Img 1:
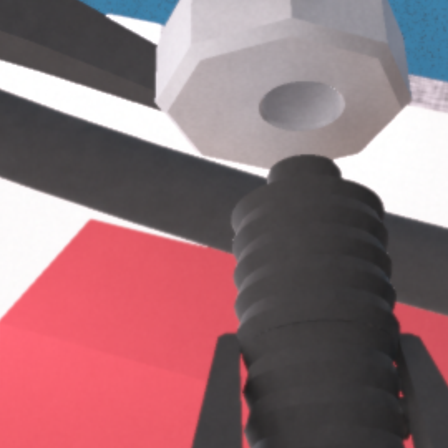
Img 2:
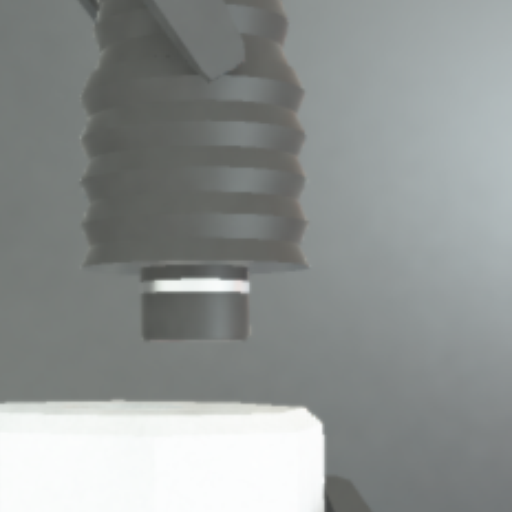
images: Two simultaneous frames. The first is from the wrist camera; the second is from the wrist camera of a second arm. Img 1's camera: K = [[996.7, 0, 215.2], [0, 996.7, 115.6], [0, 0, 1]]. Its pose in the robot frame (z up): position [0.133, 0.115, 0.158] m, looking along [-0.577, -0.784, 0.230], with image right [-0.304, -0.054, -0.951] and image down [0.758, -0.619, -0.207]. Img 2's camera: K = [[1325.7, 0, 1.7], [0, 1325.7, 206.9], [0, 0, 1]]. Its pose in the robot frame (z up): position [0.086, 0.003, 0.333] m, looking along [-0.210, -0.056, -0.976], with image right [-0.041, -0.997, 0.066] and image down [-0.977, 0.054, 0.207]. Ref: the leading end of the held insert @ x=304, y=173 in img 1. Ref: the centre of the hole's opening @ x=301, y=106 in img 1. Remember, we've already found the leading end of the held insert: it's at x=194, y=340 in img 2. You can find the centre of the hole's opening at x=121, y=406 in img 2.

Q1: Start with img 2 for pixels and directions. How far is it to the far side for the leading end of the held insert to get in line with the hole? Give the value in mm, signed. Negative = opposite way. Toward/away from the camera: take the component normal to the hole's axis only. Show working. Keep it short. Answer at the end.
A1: Img 2: tip at x=194, y=340, hole at x=121, y=406
Img 1: tip at x=304, y=173, hole at x=301, y=106
Let g be the gap along the axis, d the offset away from img 2's camera, and s the offset to the right in img 2
s ≈ 8.9 mm
In img 2 it looks 7.9 mm out along the axis: 1.0 g + 0.04 d = 7.9
In img 1 it looks -0.4 mm across the axis (right is positive): 0.98 d - 0.22 s = -0.4
Solving: g = 7.8 mm, d = 1.6 mm
So: -1.6

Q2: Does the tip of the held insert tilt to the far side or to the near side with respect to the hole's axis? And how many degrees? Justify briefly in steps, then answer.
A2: Tip at x=194, y=340
30 mm back along its center line: x=191, y=97
If it were straight, that would be at x=191, y=97
The difference has a component of 0.6 px to the far side
At about 1.52 px/mm, that's 0.6 / 1.52 = 0.4 mm
Its rear end leans asin(0.4 / 30) = 1° that way, so its tip points to the near side
So: 1° to the near side

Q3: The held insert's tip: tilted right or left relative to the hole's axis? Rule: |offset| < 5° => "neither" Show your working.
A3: Tip at x=194, y=340
30 mm back along its center line: x=191, y=97
If it were straight, that would be at x=191, y=97
The difference has a component of 0.1 px right
At about 8.16 px/mm, that's 0.1 / 8.16 = 0.0 mm
Its rear end leans asin(0.0 / 30) = 0° that way
So: neither
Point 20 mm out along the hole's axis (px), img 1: x=308, y=208
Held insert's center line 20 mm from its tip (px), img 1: x=312, y=278
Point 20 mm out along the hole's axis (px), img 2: x=120, y=240
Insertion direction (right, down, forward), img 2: [0.00, 0.99, -0.11]
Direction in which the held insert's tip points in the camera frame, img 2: [0.00, 0.99, -0.12]
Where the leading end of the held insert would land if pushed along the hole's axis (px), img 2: x=195, y=406
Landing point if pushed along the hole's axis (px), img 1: x=301, y=136

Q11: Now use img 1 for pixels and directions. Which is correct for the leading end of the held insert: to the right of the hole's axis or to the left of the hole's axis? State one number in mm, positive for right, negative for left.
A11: -0.4

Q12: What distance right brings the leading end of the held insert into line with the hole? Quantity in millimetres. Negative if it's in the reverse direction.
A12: +0.4
